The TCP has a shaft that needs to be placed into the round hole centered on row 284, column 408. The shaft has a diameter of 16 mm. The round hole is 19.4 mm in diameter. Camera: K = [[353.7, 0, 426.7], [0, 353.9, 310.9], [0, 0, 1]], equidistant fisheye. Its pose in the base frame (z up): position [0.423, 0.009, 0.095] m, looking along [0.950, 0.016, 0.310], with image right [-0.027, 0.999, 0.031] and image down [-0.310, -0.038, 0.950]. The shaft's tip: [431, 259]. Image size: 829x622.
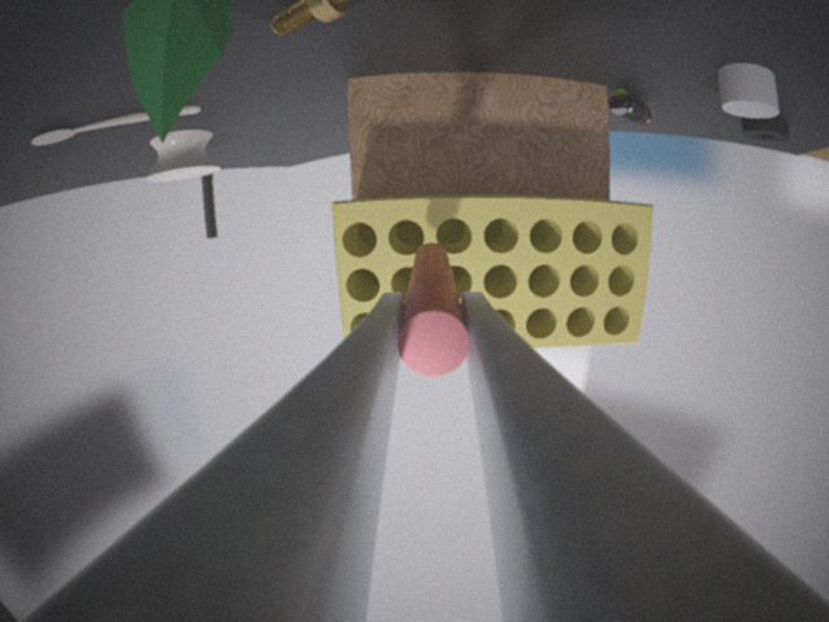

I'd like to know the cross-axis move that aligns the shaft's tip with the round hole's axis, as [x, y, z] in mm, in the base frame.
[0.5, -13.2, 17.3]
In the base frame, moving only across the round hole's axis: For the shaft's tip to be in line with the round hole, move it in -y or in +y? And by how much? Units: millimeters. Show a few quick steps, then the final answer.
Move right ≈ -12.7 mm, along [-0.04, 1.00, 0.03]
Move down in the image ≈ 17.7 mm, along [0.00, -0.03, 1.00]
y: -12.7 × 1.0 + 17.7 × -0.03 = -13.2 mm
Answer: -y, 13.2 mm
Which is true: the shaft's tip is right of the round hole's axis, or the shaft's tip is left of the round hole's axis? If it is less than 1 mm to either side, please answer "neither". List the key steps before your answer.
Tip at [431, 259], round hole at [408, 284]
Gap along the axis ≈ 22.7 mm
Pushed straight in, it lands at [431, 252]
Its miss has a component of 23.4 px right
Scale that way ≈ 1.85 px/mm
Offset = 23.4 / 1.85 = 12.6 mm
Answer: right
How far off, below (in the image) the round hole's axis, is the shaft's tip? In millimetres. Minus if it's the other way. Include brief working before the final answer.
Tip at [431, 259], round hole at [408, 284]
Gap along the axis ≈ 22.7 mm
Pushed straight in, it lands at [431, 252]
Its miss has a component of 32.0 px up in the image
Scale that way ≈ 1.81 px/mm
Offset = 32.0 / 1.81 = 17.7 mm
Answer: -17.7
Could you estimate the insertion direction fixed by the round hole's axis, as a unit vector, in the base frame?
[1.00, 0.04, 0.00]
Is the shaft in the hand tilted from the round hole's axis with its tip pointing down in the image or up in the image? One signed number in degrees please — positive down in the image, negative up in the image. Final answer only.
-2
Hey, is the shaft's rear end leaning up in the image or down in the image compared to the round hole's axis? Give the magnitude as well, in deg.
down, 2 degrees
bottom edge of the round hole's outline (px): [408, 301]
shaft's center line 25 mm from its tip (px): [431, 271]
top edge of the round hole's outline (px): [408, 266]
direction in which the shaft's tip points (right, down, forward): [0.01, -0.34, 0.94]
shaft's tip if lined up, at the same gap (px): [405, 295]
